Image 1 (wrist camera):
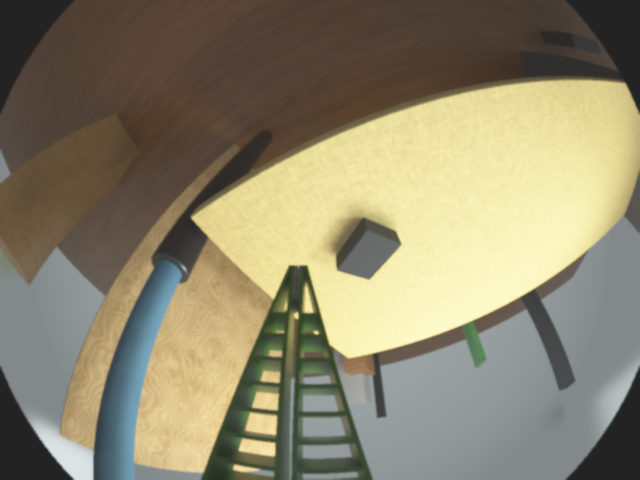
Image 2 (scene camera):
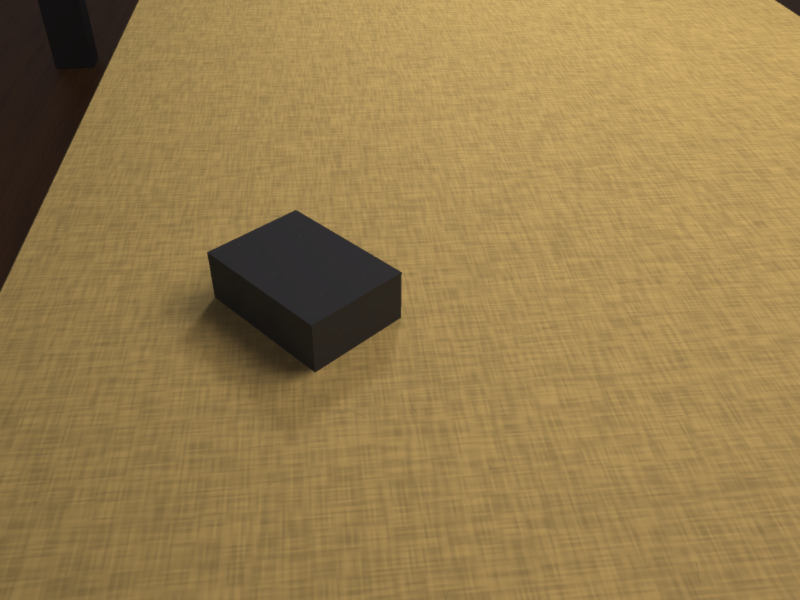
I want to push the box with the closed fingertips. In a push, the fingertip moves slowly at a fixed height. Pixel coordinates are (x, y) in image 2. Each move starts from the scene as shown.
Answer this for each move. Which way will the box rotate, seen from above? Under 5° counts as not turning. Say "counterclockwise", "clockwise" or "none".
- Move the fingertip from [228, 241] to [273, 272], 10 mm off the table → none
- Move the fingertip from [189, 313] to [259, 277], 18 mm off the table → clockwise
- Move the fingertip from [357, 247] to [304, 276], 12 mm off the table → counterclockwise
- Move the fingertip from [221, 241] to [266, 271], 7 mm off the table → none
